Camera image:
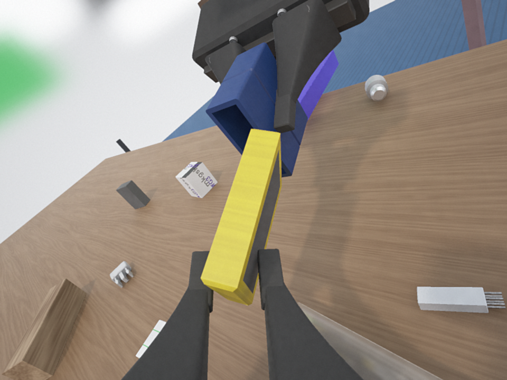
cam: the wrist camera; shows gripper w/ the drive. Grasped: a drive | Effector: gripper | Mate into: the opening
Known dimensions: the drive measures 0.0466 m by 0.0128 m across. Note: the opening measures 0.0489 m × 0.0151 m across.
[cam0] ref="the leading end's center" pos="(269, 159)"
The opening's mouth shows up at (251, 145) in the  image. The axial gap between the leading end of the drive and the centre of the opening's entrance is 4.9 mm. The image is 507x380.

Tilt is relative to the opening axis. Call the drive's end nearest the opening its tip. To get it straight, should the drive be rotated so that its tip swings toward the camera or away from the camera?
Away from the camera

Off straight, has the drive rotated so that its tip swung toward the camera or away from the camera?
Toward the camera

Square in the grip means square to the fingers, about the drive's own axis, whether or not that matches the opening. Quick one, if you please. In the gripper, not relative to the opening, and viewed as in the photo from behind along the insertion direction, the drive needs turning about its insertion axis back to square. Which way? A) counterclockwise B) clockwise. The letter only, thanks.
B

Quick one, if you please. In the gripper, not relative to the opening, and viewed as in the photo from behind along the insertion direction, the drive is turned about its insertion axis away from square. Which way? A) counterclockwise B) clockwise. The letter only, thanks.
A

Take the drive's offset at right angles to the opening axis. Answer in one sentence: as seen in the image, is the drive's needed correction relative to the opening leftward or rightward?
Its needed correction is leftward.

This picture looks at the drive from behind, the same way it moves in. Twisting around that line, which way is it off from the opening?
Clockwise.

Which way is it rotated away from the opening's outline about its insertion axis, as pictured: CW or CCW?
CW

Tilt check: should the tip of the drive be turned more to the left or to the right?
right
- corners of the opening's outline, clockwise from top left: (211, 113), (235, 104), (286, 173), (264, 177)
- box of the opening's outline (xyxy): [211, 104, 286, 177]
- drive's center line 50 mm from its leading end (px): (241, 255)
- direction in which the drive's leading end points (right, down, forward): [0.26, -0.87, 0.42]
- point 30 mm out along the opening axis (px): (232, 193)
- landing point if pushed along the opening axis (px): (271, 152)
